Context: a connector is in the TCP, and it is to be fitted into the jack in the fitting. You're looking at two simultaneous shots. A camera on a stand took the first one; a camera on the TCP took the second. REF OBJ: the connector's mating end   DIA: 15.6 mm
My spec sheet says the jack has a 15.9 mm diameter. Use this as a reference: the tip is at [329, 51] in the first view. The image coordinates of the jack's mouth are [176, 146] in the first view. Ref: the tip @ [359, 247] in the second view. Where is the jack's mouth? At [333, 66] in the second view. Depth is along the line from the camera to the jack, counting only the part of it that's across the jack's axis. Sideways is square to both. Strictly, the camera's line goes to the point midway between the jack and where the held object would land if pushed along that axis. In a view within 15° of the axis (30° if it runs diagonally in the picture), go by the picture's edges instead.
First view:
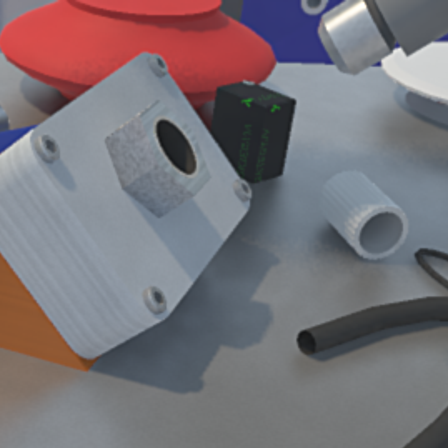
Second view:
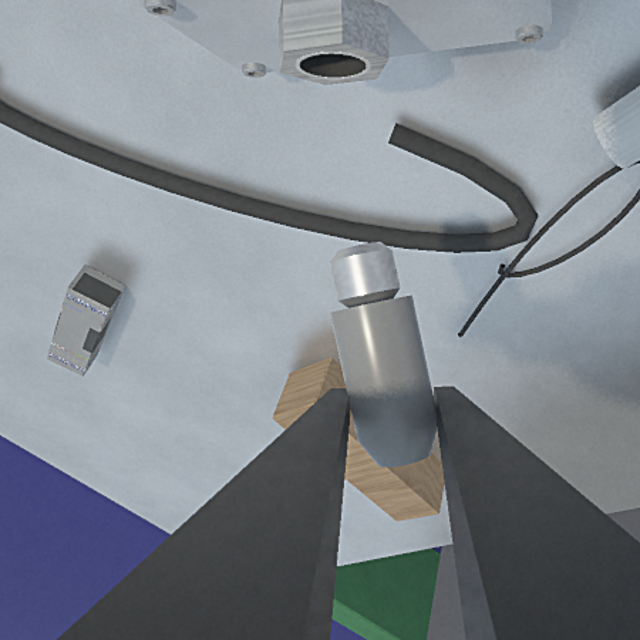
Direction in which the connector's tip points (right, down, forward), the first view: [-0.79, 0.42, 0.44]
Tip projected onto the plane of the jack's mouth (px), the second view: [355, 66]
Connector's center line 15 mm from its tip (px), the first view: [390, 14]
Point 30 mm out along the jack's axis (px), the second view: [335, 194]
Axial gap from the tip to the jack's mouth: 42.7 mm
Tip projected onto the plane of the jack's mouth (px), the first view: [186, 147]
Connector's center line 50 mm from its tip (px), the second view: [401, 447]
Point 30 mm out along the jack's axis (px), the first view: [274, 80]

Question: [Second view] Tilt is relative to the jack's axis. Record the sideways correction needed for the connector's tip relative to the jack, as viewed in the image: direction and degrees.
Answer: Right, 11°

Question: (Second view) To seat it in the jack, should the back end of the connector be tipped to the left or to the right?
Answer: left

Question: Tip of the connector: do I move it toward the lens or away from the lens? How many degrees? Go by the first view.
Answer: Away from the lens, 11°

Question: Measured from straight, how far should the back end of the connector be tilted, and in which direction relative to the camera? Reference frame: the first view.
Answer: 11°, toward the camera

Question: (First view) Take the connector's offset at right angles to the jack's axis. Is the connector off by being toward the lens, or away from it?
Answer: Away from the lens, 5.1 mm.

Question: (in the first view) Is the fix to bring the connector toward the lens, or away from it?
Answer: Toward the lens, 5.1 mm.

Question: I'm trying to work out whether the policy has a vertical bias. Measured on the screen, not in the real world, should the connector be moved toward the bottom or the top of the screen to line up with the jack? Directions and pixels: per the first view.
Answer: Top

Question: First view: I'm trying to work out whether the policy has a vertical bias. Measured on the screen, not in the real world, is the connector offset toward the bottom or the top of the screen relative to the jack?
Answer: Bottom
